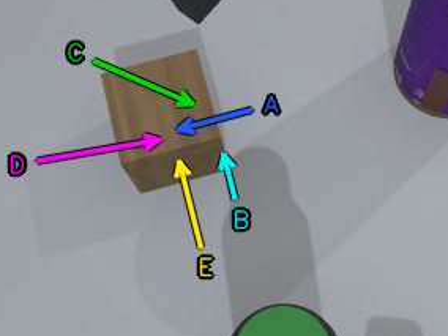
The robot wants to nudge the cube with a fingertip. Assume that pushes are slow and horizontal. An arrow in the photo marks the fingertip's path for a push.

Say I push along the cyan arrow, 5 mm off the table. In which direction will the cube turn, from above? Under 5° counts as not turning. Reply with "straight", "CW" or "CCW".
CCW
